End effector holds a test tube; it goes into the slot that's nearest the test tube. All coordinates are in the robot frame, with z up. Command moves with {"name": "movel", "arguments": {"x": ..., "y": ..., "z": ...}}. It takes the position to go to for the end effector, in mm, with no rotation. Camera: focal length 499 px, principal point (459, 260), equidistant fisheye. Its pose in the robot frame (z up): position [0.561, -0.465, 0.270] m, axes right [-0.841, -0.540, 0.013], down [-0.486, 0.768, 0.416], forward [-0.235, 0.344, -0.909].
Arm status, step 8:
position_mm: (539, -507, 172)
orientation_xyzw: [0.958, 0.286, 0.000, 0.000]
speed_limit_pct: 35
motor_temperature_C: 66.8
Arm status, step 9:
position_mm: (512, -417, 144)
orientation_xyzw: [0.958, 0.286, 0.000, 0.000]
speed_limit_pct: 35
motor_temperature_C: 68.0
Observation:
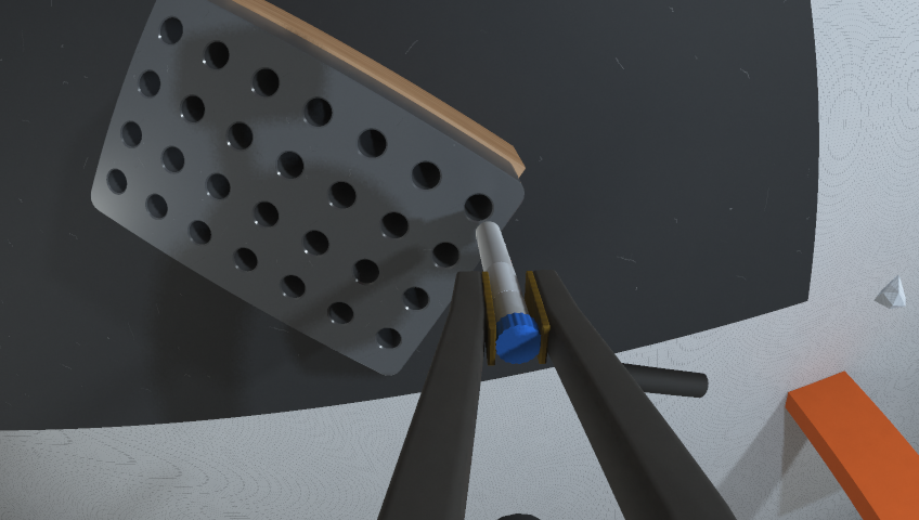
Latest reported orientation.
[0.958, 0.286, 0.000, 0.000]
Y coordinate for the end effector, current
-417 mm
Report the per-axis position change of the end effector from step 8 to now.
(-27, 90, -28)
